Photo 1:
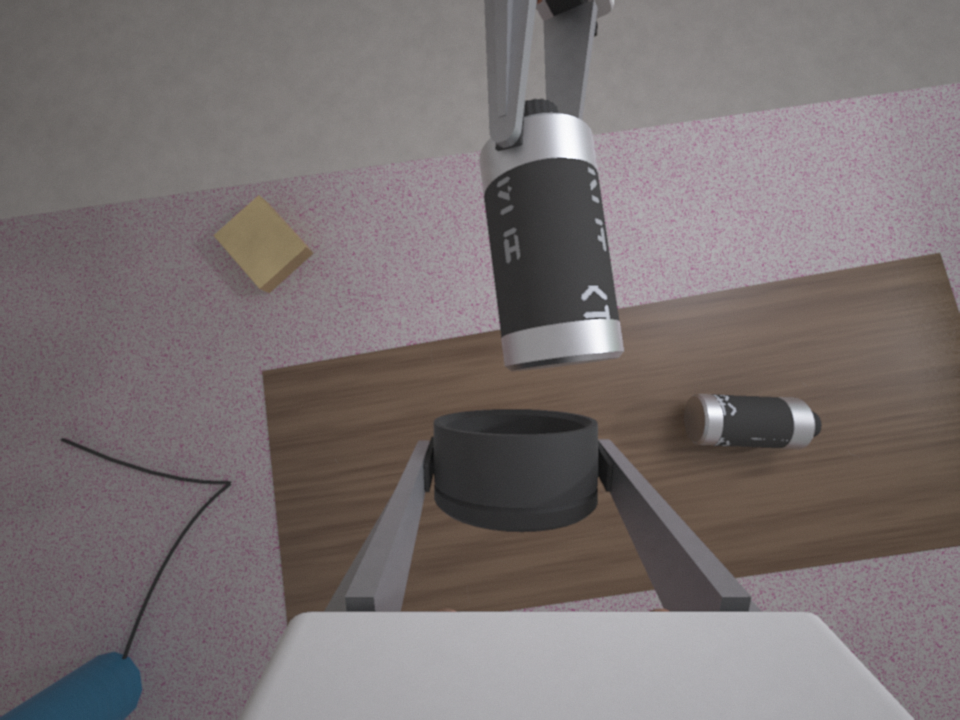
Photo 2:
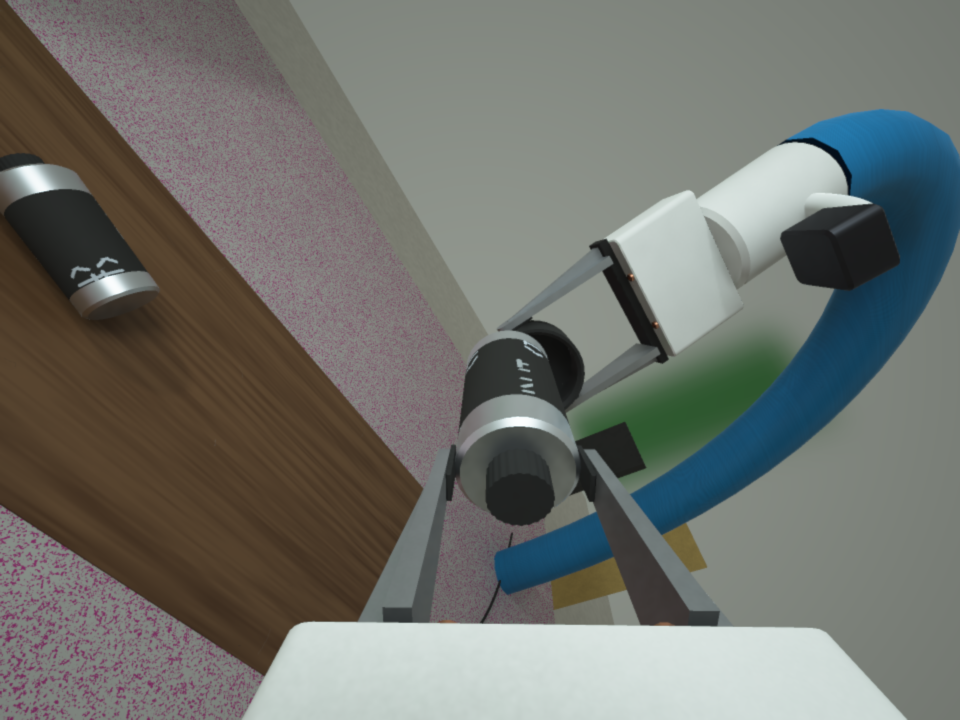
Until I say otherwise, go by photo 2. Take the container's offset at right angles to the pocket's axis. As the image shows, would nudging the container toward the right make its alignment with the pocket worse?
No

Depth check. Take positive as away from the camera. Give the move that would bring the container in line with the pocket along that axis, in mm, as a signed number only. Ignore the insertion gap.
+15.8

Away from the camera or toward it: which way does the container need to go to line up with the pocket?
away

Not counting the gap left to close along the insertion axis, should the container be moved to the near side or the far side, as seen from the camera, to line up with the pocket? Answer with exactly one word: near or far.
far

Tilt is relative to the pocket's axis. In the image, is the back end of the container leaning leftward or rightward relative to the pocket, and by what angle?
Leftward, 2°

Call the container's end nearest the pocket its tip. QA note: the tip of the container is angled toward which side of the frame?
Right

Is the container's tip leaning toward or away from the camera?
It's leaning toward the camera.

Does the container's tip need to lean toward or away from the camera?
It needs to lean away from the camera.

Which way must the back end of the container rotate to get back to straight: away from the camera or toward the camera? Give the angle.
Toward the camera, 8°
